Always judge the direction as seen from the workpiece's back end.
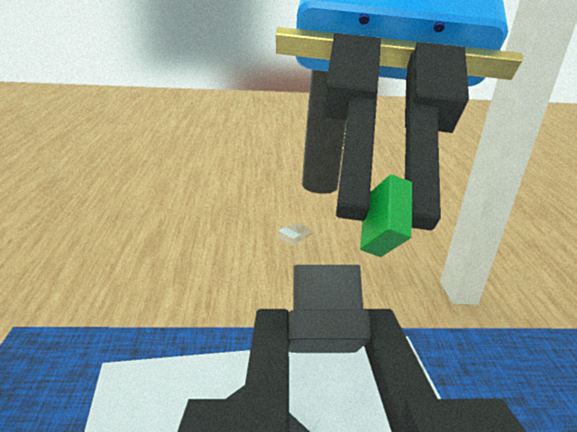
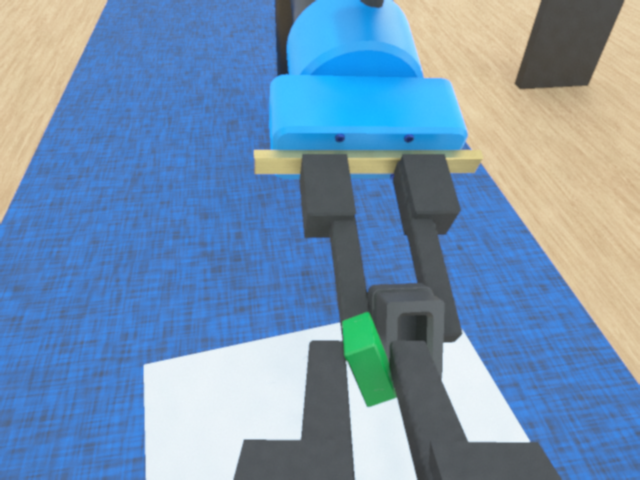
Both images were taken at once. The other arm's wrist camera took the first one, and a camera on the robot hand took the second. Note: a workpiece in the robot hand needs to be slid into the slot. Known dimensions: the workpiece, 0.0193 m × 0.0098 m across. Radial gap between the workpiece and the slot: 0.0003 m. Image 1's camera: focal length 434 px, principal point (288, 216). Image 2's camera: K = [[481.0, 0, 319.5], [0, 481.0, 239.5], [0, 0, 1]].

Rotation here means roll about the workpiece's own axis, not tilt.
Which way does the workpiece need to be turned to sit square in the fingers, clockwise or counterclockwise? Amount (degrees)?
Clockwise, 22°

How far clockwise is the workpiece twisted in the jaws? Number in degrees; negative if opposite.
-22

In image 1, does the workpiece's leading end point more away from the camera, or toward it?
Toward
